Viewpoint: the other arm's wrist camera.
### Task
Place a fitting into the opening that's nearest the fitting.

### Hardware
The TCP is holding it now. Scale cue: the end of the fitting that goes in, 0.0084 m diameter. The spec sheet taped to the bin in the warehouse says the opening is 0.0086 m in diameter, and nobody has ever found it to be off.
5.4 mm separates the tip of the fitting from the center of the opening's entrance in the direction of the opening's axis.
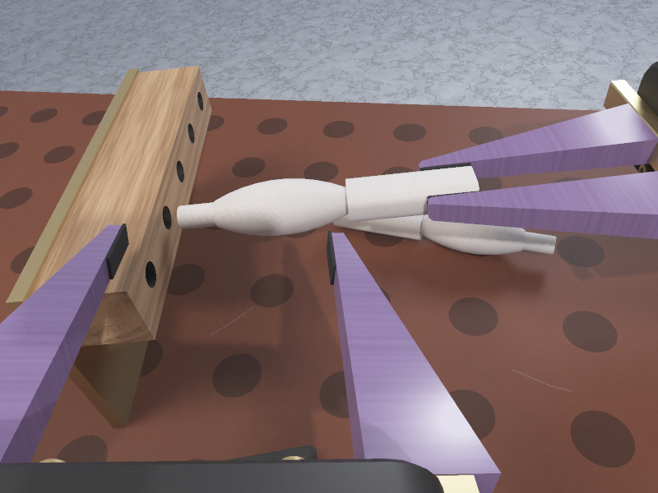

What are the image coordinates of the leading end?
(180,217)
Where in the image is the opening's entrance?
(167,217)
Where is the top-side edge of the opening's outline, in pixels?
(165,205)
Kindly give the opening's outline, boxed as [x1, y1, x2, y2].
[162, 205, 171, 229]
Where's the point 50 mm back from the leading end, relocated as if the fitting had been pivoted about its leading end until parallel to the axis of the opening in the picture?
(321,203)
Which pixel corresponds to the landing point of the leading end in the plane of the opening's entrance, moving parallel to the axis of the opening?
(165,219)
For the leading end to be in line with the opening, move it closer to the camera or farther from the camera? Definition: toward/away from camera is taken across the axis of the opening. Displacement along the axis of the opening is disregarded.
farther
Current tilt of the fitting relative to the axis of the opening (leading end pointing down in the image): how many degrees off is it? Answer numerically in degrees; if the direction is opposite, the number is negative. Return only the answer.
0
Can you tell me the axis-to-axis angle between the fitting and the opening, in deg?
0 deg
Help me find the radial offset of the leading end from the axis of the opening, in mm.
2 mm
